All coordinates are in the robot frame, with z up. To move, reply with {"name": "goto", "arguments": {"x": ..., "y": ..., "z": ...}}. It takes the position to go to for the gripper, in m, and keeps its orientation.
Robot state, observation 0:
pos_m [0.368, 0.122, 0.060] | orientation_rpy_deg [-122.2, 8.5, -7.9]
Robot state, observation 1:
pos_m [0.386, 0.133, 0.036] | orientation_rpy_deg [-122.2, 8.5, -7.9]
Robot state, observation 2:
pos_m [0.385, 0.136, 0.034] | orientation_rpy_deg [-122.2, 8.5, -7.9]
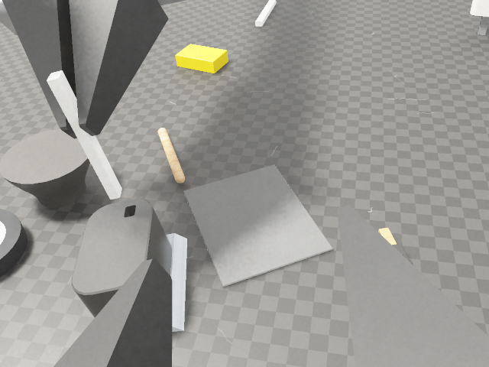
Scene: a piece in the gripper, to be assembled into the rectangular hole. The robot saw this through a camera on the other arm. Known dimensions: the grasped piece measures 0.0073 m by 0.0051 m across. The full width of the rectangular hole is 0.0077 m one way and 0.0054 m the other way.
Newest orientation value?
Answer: [-122.2, 8.5, -7.9]
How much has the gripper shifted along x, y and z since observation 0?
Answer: [0.017, 0.014, -0.026]
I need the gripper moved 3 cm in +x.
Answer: {"name": "goto", "arguments": {"x": 0.415, "y": 0.136, "z": 0.034}}
